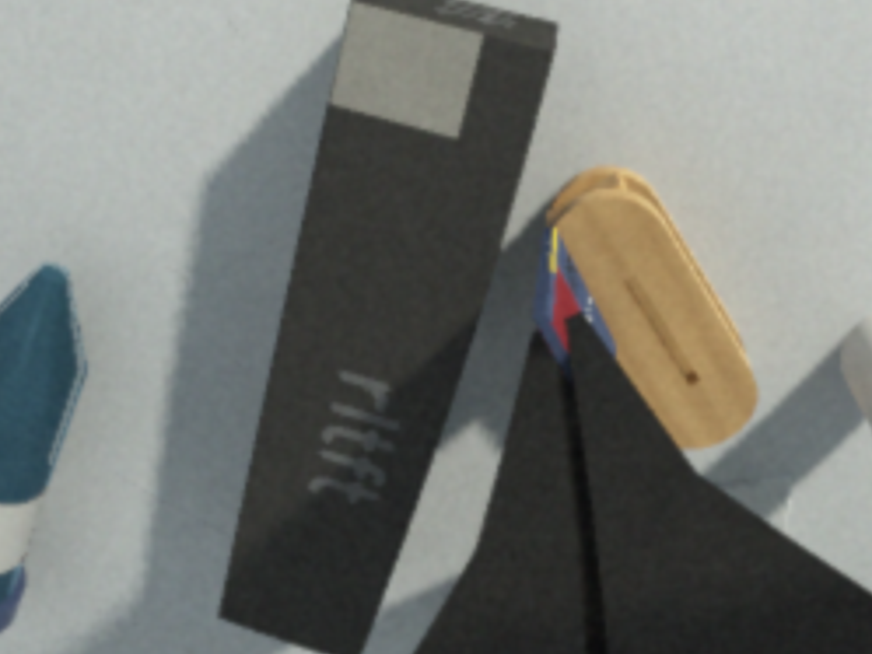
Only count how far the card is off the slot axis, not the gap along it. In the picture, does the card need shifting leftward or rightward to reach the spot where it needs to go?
It needs shifting rightward.

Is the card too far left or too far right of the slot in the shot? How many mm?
Left, 13.0 mm

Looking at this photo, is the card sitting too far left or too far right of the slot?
It's sitting too far left.

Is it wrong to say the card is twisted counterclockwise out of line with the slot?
Yes

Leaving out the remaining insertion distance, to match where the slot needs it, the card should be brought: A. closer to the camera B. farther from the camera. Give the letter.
B

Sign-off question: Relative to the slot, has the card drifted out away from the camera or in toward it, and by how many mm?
In toward the camera, 10.8 mm
